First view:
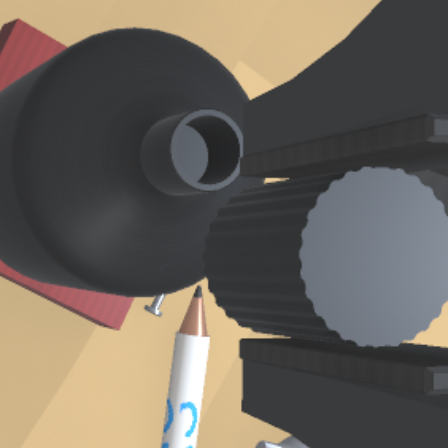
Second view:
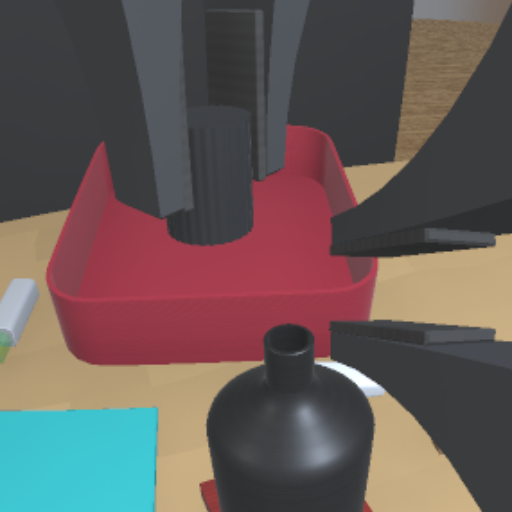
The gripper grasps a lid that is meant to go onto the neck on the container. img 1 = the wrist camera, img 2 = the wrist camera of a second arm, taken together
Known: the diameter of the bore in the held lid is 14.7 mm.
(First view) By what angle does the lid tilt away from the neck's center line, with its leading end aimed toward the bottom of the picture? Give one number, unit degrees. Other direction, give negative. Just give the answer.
1.5
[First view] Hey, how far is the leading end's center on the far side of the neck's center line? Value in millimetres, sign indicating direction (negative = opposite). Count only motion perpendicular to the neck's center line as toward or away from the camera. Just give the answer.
-9
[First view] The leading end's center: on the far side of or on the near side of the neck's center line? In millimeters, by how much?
Near side, 9 mm
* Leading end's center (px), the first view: (272,258)
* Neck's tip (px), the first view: (208,150)
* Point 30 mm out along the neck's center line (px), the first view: (300,131)
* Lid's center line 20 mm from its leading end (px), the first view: (359,257)
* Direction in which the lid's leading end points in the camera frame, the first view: [-0.34, 0.00, 0.94]
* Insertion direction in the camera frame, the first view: [-0.34, -0.03, 0.94]
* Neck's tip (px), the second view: (288,338)
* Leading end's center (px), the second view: (210,226)
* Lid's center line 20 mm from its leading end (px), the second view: (204,135)
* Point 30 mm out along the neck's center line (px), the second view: (286,234)
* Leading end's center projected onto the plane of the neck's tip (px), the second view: (224,358)
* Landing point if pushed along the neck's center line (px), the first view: (164,254)
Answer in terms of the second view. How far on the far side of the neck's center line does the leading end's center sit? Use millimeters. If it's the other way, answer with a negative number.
-7
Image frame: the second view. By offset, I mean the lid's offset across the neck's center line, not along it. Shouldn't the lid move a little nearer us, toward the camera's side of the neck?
No
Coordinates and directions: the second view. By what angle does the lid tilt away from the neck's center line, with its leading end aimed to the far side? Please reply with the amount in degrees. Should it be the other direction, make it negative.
-1.0
